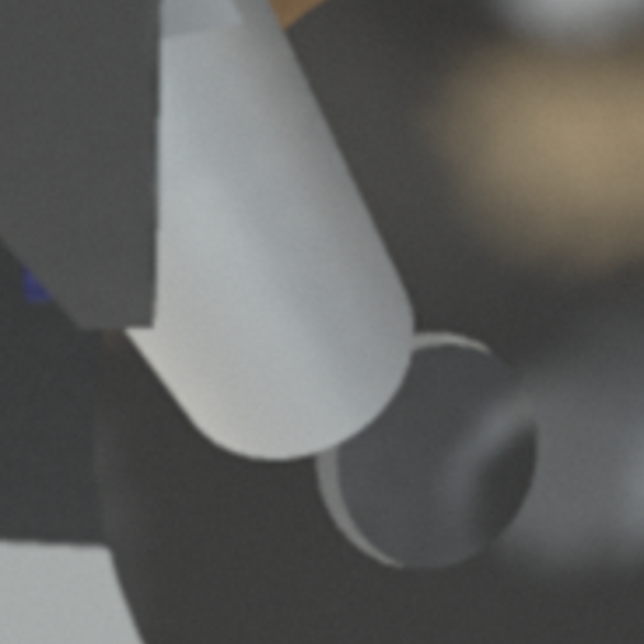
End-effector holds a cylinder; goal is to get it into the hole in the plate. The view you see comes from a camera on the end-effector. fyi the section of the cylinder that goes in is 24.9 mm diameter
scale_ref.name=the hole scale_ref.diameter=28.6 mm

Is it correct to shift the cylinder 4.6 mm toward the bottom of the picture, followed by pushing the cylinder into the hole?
Not yet. Tilt the cylinder's back end 18.2 degrees toward the bottom of the picture, pivoting on its tip. Then make that move, and push it straight in.
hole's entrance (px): [424, 449]
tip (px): [292, 345]
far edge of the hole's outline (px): [327, 406]
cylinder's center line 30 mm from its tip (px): [193, 179]
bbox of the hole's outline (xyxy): [317, 333, 537, 568]
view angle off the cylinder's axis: 33.9 degrees
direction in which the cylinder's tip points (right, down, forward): [0.29, 0.52, 0.80]
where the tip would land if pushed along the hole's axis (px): [444, 416]
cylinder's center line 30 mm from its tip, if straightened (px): [141, 274]
